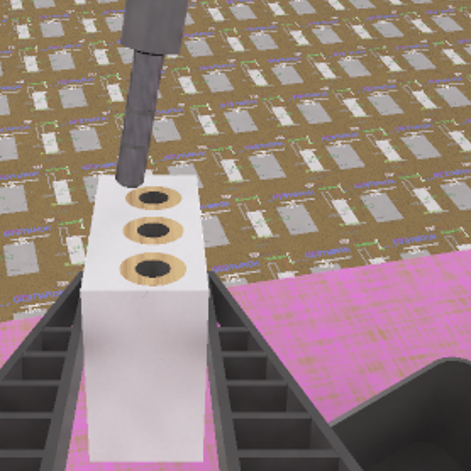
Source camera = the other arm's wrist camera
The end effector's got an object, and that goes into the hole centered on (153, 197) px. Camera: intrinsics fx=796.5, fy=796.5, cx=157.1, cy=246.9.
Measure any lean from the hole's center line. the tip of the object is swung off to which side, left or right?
left

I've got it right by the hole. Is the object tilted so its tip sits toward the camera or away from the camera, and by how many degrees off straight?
Tip toward the camera, 5°

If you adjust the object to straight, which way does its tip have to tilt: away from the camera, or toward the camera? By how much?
Away from the camera, 5 degrees

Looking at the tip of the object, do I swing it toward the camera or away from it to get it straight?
Away

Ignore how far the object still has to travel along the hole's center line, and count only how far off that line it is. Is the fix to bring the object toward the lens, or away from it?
Away from the lens, 2.8 mm.

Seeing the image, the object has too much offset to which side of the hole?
The left

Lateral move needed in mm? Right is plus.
5.5 mm

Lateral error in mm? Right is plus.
-5.5 mm
